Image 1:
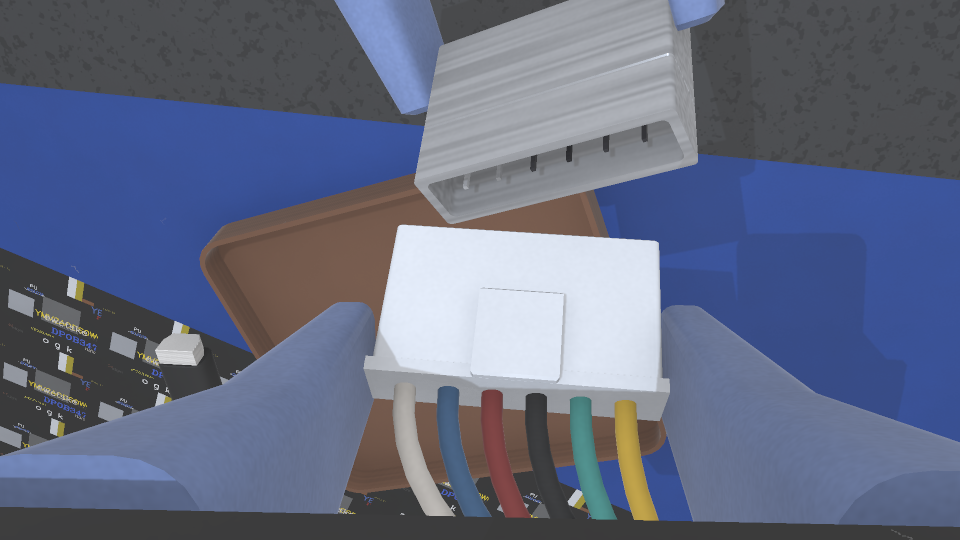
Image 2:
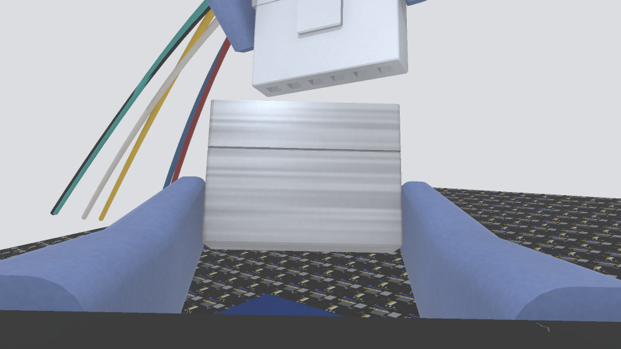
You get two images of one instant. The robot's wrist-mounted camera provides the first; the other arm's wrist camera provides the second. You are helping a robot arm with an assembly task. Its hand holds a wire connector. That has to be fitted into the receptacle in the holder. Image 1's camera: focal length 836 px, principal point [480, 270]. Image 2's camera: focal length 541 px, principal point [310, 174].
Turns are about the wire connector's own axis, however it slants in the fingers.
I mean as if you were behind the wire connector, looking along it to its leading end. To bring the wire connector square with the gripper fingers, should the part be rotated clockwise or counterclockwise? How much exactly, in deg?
0°
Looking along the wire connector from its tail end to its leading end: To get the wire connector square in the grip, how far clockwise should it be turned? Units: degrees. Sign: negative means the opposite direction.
0
